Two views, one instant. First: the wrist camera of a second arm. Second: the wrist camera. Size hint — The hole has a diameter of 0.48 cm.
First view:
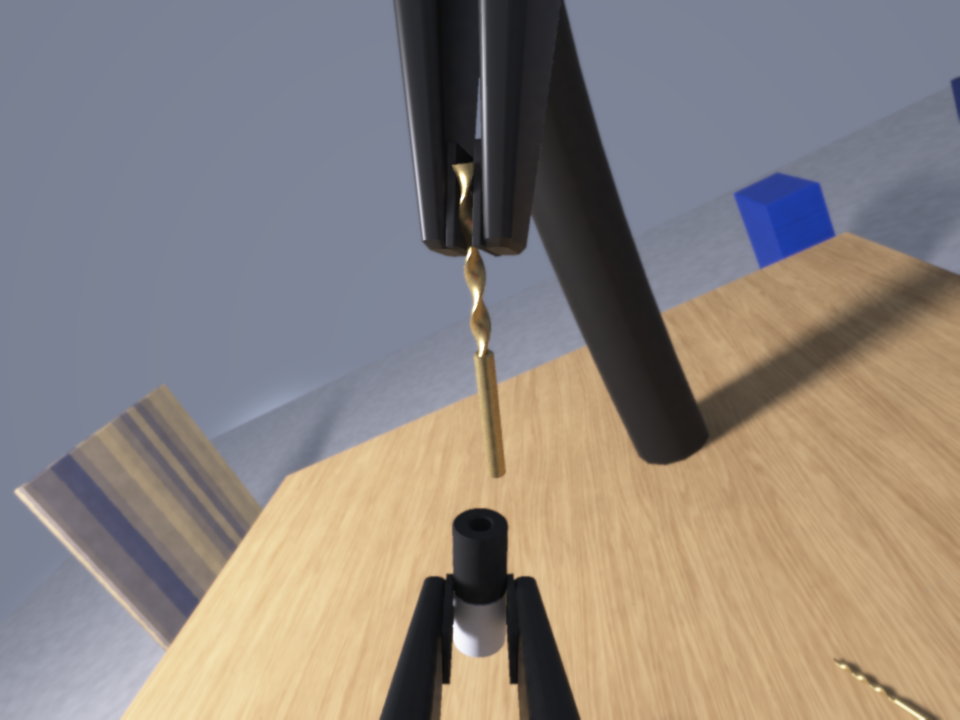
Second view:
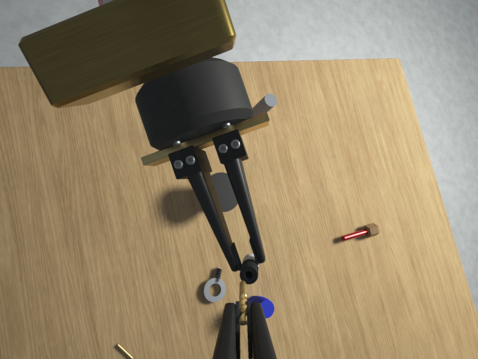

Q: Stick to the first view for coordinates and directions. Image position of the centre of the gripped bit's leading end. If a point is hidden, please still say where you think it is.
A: (496,473)
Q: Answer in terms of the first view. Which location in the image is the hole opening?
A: (480,523)
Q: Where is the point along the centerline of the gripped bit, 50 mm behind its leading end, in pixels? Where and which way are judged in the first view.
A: (469,225)
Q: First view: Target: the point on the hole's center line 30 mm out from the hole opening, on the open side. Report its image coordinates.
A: (480,390)
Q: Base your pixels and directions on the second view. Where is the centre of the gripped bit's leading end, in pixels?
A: (242,283)
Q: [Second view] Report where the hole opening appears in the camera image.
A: (248,275)
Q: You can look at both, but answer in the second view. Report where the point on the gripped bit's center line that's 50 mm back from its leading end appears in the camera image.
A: (243,313)
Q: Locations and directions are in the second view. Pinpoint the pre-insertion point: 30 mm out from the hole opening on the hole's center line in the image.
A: (246,293)
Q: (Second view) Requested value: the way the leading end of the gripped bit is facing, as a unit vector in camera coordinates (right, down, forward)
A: [0.01, 0.12, 0.99]
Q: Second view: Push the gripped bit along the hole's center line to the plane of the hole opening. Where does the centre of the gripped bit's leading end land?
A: (243,277)
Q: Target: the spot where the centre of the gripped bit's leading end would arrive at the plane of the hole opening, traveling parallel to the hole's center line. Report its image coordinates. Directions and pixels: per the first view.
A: (496,522)
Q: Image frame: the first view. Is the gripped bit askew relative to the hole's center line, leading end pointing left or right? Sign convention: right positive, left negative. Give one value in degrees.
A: 5.9
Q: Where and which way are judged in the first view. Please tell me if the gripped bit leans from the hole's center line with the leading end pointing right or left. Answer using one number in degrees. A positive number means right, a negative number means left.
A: 5.9
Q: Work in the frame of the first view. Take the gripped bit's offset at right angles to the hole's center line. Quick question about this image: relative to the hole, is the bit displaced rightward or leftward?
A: It's displaced rightward.
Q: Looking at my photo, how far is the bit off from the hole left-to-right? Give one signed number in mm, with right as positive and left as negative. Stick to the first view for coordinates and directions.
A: +3.3 mm
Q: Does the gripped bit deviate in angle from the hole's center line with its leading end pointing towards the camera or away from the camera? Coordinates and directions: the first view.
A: Away
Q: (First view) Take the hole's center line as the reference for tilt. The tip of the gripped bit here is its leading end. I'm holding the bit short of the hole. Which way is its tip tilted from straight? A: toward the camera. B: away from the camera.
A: B
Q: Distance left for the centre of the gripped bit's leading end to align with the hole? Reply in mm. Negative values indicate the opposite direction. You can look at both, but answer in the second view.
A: -2.8
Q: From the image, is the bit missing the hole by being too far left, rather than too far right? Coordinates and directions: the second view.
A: Yes
